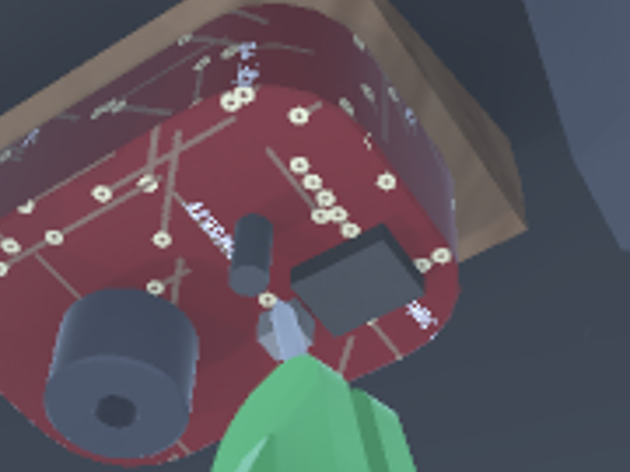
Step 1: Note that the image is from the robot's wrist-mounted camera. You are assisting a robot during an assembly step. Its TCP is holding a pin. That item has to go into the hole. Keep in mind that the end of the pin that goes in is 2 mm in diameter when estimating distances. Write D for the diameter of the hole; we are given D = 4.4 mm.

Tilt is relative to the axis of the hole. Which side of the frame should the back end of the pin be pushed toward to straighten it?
Left
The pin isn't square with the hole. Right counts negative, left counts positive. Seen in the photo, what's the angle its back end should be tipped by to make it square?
7°
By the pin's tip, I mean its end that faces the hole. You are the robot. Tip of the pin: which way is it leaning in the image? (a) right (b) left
b
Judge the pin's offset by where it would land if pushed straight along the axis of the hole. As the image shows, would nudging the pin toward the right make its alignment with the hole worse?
Yes
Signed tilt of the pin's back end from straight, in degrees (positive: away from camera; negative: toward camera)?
-18°
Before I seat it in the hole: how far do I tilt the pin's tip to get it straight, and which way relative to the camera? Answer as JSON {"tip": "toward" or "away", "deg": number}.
{"tip": "toward", "deg": 18}
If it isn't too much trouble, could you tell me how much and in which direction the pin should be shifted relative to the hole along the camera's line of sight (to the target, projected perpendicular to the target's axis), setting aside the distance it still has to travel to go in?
21 mm away from the camera
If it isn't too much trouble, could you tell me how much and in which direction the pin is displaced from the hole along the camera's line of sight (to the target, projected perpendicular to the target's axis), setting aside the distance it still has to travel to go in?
21 mm toward the camera
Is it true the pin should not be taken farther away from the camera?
No
